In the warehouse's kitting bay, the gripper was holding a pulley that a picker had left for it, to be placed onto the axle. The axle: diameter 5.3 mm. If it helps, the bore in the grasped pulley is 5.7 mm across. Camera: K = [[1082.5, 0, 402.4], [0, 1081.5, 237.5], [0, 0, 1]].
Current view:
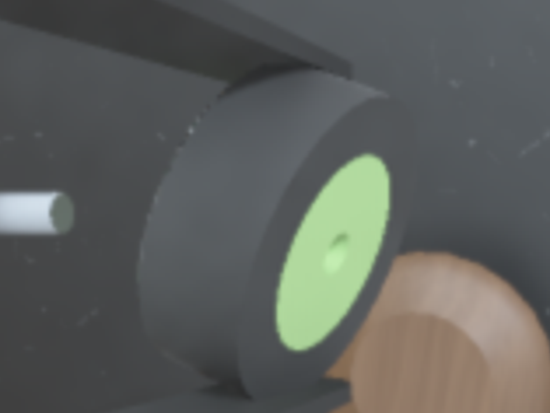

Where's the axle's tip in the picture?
(61, 213)

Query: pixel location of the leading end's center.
(240, 211)

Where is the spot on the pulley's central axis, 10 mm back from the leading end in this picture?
(305, 240)

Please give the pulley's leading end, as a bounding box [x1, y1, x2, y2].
[134, 57, 327, 358]

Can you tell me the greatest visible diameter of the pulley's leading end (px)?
322

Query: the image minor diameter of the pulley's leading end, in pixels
155

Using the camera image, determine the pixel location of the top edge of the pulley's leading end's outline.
(291, 59)

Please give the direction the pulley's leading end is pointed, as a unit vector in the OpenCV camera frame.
[-0.87, -0.37, 0.34]

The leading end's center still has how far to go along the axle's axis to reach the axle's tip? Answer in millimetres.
24 mm

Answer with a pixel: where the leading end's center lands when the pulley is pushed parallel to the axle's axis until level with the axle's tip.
(77, 212)

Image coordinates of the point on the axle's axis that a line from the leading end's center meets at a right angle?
(228, 213)

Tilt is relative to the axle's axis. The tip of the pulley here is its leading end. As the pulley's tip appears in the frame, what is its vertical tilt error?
Tip tilted up

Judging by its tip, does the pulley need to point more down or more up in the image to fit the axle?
down

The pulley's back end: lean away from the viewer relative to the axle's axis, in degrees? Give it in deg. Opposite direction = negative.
-4

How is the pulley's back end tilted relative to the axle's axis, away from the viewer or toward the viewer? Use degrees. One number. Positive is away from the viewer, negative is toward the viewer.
-4

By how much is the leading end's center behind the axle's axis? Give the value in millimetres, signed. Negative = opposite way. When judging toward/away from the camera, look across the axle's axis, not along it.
4
